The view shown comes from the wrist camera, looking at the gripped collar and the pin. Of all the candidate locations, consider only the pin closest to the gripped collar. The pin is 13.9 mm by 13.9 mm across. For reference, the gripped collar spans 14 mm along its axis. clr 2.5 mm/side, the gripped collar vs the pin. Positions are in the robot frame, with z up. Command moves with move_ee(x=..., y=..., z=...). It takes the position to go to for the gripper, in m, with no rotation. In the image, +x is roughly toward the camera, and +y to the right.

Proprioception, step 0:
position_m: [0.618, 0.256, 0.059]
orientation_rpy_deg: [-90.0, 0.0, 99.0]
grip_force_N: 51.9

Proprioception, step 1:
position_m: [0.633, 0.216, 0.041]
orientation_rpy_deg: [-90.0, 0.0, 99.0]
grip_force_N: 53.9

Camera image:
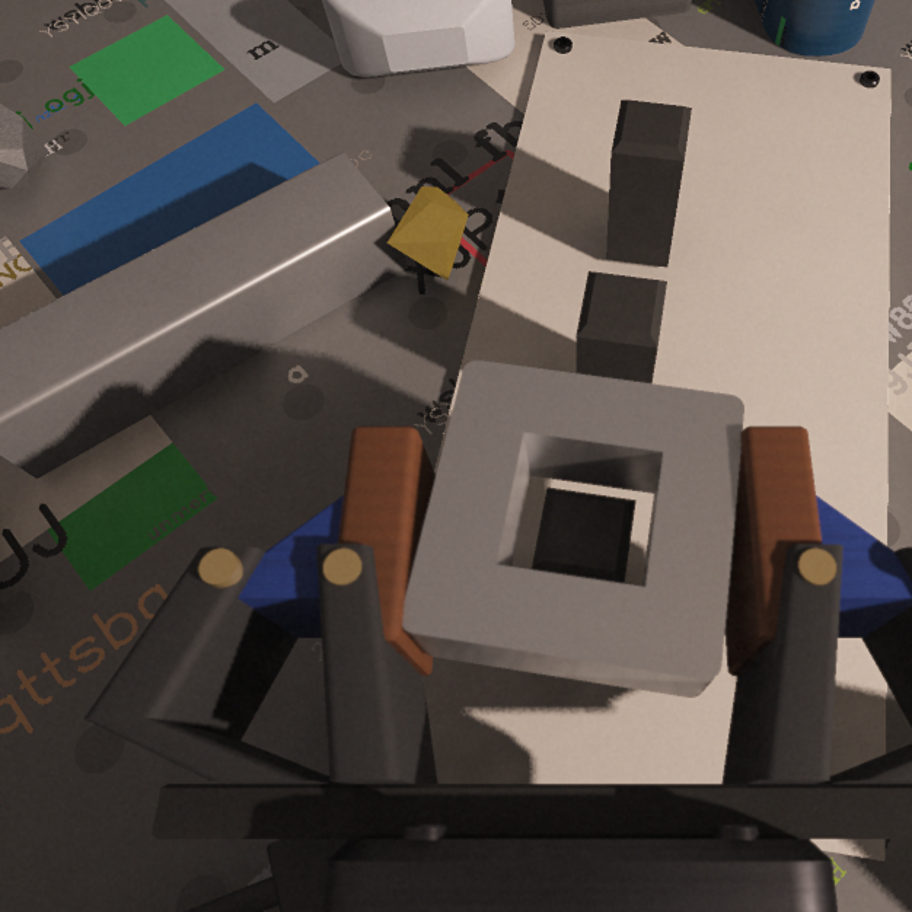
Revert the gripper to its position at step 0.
move_ee(x=0.618, y=0.256, z=0.059)
